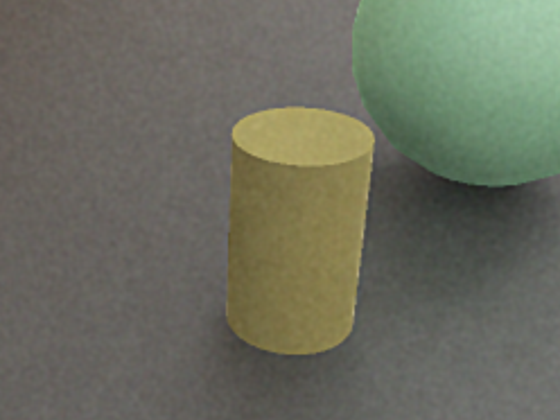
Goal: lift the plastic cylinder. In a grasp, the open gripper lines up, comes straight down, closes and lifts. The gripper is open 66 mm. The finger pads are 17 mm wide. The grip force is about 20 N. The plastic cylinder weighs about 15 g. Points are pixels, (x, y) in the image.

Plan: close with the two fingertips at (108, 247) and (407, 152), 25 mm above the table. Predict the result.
It's held firmly, and lifts cleanly.
